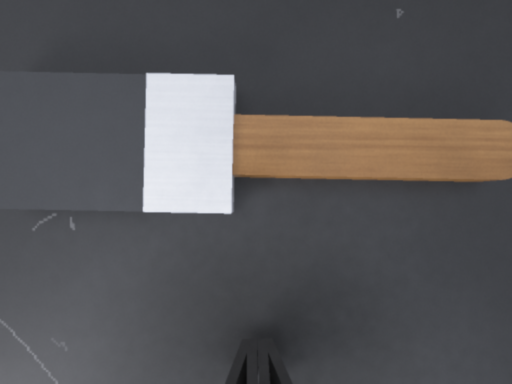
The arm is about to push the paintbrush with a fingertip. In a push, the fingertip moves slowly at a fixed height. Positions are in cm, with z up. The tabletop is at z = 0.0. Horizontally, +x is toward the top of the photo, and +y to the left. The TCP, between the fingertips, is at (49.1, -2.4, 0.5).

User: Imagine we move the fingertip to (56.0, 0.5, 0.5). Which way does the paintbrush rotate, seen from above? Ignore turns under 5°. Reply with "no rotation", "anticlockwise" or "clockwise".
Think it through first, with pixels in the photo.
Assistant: The push goes from (257, 357) to (167, 140).
In the photo, it goes mostly up.
The center of mass is at (219, 146).
The push's line passes left of the center of mass.
Pushing up, left of the center of mass, turns it clockwise.
Answer: clockwise

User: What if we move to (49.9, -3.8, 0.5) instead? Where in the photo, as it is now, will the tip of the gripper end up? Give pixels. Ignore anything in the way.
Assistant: (303, 332)

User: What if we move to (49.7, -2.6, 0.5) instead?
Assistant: (263, 339)
